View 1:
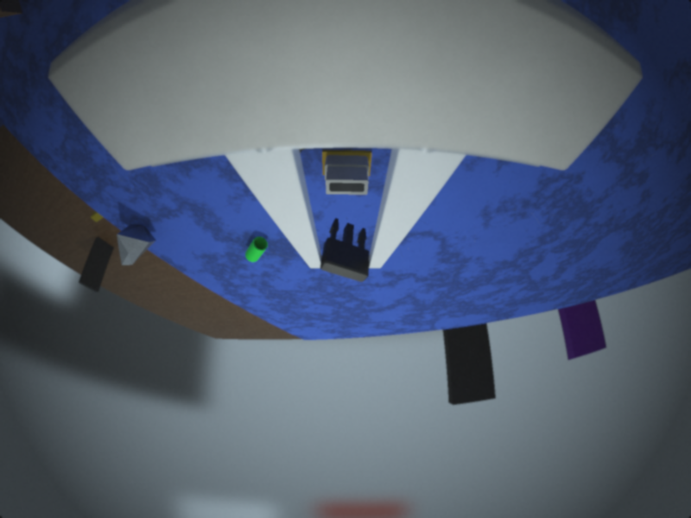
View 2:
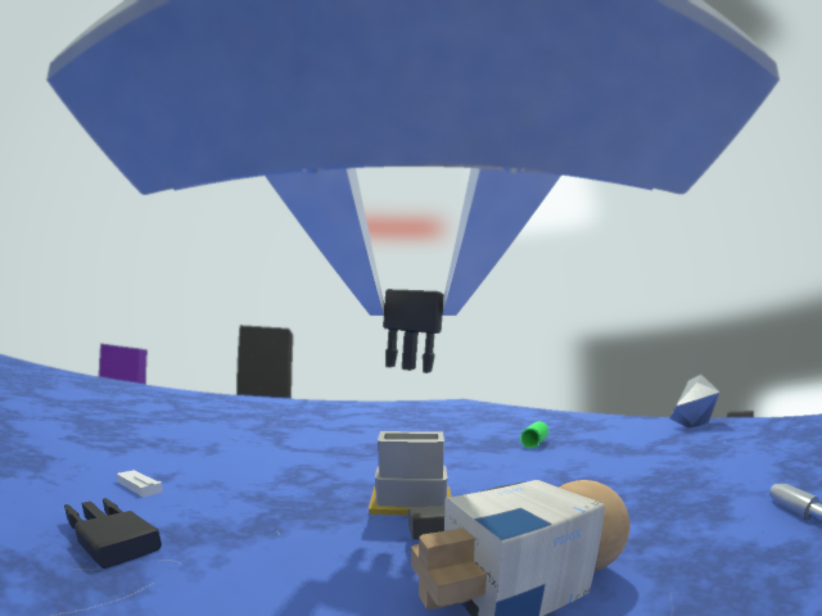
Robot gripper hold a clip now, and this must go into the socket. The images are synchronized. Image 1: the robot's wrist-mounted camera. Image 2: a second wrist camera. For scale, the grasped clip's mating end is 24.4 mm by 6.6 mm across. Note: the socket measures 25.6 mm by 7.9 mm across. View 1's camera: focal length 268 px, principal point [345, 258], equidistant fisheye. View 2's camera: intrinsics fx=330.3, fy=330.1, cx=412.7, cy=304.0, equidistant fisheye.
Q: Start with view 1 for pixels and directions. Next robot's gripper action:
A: Swing the clip's back end 4 degrees to the right, pivoting on its leading end. Roll it 22 degrees anticlockwise, as seen from its back end. Move the clip 1 mm to the left and 11 mm nearer to the camera. Then guide it straight in.
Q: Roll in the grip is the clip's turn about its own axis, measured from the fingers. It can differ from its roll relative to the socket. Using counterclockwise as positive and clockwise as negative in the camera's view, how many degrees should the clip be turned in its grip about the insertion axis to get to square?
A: +23°
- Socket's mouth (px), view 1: [346, 187]
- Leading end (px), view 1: [348, 226]
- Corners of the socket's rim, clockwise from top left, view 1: [329, 182], [364, 183], [364, 192], [329, 191]
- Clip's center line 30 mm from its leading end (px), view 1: [345, 261]
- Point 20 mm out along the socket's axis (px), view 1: [347, 203]
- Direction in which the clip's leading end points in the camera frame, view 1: [0.08, -0.78, 0.63]
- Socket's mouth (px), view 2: [411, 436]
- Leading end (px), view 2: [408, 369]
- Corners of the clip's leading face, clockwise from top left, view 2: [385, 367], [391, 365], [432, 371], [427, 373]
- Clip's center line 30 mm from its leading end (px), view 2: [413, 307]
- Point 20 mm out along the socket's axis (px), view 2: [411, 396]
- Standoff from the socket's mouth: 31 mm
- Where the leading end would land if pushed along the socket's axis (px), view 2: [408, 428]
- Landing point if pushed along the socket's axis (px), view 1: [348, 199]
